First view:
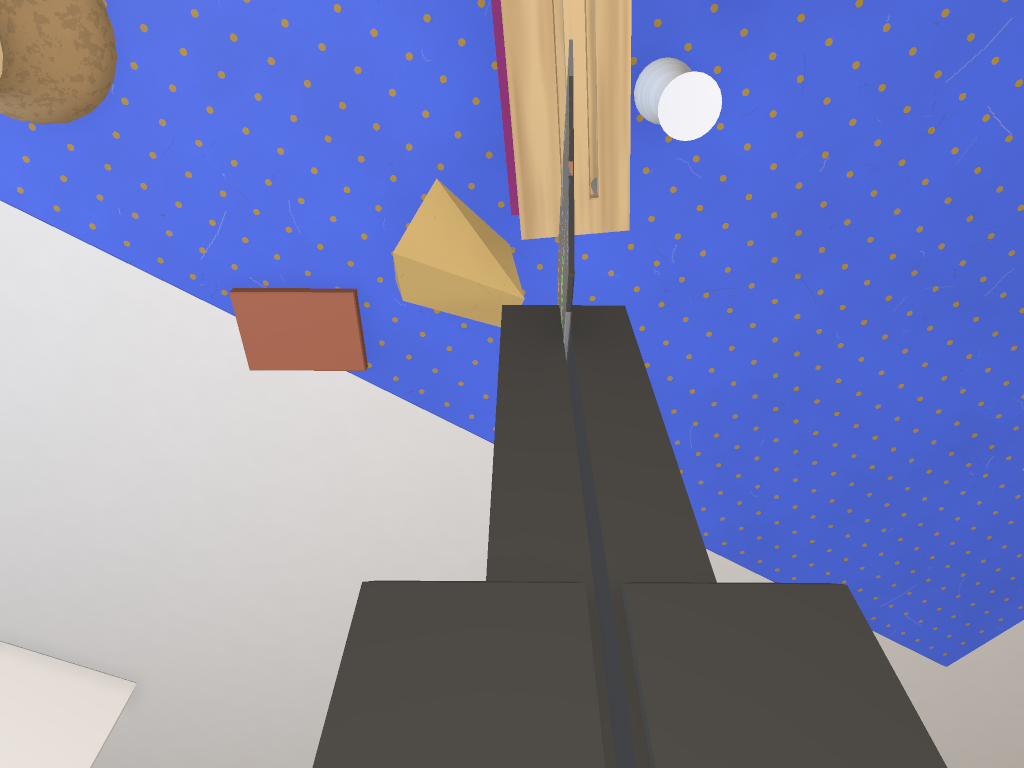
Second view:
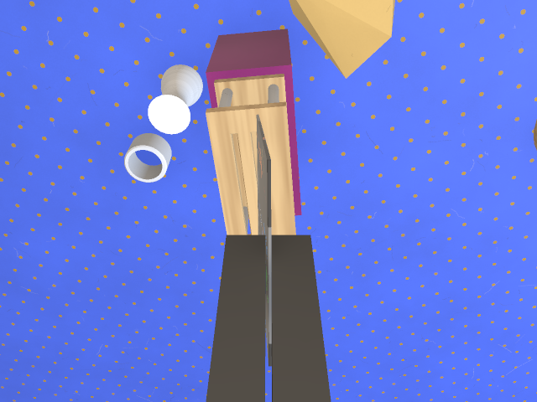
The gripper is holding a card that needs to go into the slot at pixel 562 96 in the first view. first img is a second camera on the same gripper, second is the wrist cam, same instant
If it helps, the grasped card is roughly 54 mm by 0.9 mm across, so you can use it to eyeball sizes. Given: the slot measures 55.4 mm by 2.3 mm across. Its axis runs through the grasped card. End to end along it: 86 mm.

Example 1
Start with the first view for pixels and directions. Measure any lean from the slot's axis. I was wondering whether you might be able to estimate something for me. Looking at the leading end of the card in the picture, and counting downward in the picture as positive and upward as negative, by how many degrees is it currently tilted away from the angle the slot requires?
-17°
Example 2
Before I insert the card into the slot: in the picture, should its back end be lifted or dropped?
Lifted
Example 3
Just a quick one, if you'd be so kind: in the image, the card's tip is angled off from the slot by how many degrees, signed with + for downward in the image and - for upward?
-17°
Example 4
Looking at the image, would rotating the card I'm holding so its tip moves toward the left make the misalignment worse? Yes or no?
No
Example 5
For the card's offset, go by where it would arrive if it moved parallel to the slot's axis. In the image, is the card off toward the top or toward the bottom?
Bottom
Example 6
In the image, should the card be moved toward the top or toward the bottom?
Top
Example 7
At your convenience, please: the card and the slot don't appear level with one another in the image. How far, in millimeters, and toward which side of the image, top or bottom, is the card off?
Toward the bottom, 11.5 mm
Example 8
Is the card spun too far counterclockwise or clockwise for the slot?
Clockwise
